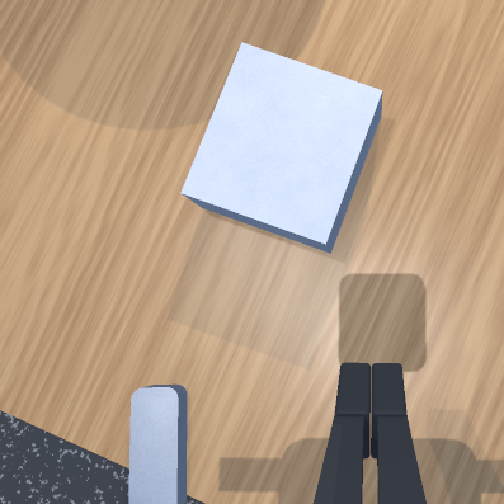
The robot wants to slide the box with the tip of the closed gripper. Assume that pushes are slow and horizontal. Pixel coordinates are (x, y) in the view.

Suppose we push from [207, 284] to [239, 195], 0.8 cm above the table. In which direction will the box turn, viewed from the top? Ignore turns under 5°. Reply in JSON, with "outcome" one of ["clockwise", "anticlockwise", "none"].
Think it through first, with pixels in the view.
In the view, it goes mostly up.
The center of mass is at [288, 152]. Projected to the push's height, it's at [290, 156].
The push's line passes left of the center of mass.
Pushing up, left of the center of mass, turns it clockwise.
Answer: {"outcome": "clockwise"}
